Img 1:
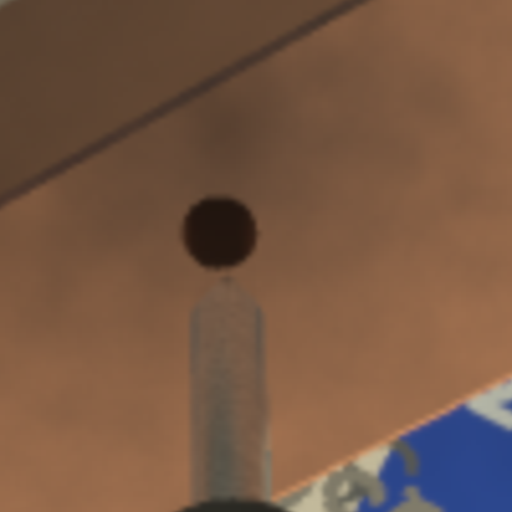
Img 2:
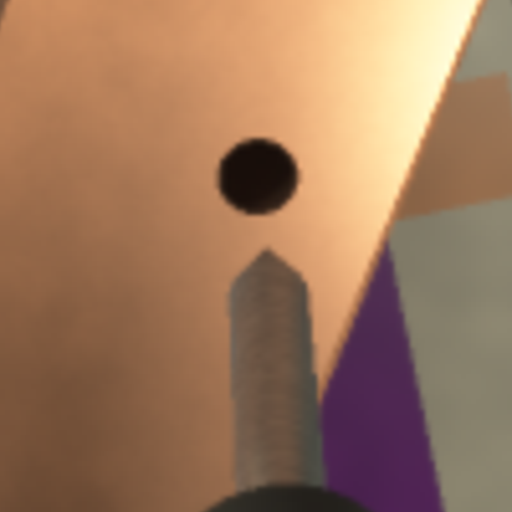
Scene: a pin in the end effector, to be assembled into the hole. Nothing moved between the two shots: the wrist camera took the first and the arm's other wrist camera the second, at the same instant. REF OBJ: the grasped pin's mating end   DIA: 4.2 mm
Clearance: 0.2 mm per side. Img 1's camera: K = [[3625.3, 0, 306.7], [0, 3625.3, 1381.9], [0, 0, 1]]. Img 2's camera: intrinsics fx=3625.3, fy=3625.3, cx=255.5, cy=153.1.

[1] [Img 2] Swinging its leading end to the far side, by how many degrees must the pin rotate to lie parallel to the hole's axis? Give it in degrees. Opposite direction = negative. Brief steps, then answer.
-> If it were straight, the pin would be seen about 21° from end-on
It's seen about 22° from end-on
Its back end leans 22 - 21 = 1° to the far side, so its leading end points to the near side
So: 1
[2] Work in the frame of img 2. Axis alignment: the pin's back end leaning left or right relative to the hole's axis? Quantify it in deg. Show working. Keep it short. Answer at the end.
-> Leading end at (266, 253)
20 mm back along its center line: (275, 405)
If it were straight, that would be at (280, 398)
The difference has a component of 6.2 px left
At about 20.51 px/mm, that's 6.2 / 20.51 = 0.3 mm
Its back end leans asin(0.3 / 20) = 1° that way, so its leading end points right
So: 1° left
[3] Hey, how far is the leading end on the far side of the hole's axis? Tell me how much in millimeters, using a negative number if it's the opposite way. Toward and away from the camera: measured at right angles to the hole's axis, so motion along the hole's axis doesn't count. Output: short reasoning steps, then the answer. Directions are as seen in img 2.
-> Img 2: leading end at (266, 253), hole at (258, 176)
Img 1: leading end at (226, 280), hole at (219, 233)
Let g be the gap along the axis, d the offset away from img 2's camera, and s the offset to the right in img 2
s ≈ 0.0 mm
In img 2 it looks 4.2 mm out along the axis: 0.33 g + 0.94 d = 4.2
In img 1 it looks 2.6 mm out along the axis: 0.37 g - 0.79 d - 0.49 s = 2.6
Solving: g = 9.5 mm, d = 1.1 mm
So: 1.1
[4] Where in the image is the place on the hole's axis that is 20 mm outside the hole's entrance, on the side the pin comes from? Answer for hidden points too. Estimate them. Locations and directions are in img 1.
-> (214, 370)
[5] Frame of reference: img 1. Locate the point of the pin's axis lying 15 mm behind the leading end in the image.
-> (229, 387)
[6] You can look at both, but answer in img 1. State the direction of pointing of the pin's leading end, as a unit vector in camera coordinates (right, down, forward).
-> [-0.03, -0.63, 0.78]
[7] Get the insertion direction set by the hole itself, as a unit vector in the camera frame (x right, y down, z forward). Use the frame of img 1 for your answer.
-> [0.00, -0.63, 0.77]
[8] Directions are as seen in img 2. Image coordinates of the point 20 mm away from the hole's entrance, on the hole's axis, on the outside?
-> (271, 307)
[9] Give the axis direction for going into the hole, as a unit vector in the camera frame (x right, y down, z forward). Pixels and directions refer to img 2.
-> [-0.03, -0.33, 0.94]
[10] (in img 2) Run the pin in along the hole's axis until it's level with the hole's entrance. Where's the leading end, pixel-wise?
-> (260, 194)
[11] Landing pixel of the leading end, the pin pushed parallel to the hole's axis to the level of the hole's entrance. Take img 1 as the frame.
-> (228, 218)
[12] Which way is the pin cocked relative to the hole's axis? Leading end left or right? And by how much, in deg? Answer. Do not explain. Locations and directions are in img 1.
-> 1° left
